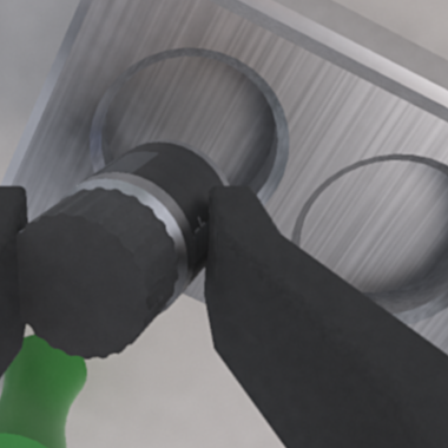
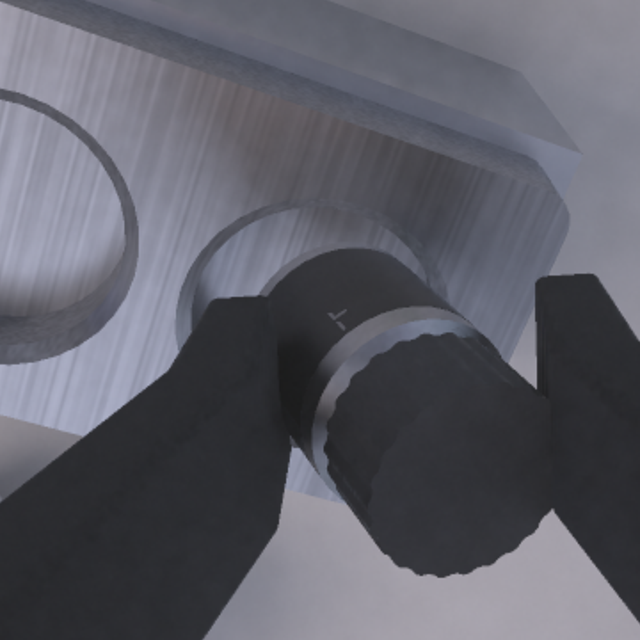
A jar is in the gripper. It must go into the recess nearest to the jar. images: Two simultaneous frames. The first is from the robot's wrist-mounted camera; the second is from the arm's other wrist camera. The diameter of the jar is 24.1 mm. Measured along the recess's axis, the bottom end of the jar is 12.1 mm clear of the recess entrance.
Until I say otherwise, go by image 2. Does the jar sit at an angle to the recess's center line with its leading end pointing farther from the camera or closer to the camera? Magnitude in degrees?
closer, 2°
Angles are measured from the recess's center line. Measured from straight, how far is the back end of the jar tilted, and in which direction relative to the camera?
2°, away from the camera
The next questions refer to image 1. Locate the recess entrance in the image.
[188, 147]
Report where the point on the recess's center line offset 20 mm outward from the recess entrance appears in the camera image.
[184, 187]
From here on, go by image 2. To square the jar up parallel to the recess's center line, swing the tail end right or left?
left
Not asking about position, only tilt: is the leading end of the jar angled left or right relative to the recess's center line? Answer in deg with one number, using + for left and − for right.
+19
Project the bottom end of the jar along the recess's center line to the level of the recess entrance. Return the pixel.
[325, 288]
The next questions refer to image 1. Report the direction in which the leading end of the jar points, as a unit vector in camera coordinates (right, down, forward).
[0.41, -0.39, 0.83]
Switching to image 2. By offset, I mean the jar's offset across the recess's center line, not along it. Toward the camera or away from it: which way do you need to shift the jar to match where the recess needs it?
Away
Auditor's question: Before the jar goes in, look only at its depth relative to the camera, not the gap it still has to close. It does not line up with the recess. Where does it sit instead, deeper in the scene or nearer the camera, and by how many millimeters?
Nearer the camera, 6 mm
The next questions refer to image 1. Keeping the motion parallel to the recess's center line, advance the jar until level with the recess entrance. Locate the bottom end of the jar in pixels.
[176, 176]
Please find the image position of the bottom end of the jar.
[173, 201]
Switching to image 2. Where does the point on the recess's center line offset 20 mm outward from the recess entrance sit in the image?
[321, 398]
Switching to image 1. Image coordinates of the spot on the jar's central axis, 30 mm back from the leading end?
[102, 263]
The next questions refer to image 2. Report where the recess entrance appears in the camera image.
[315, 329]
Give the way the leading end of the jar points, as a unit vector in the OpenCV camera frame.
[-0.42, -0.46, 0.79]
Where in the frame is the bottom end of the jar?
[329, 326]
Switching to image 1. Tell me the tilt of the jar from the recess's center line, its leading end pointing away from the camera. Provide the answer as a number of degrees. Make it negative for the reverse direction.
+1
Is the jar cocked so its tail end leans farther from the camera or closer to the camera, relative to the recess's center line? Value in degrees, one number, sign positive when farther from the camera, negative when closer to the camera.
-1
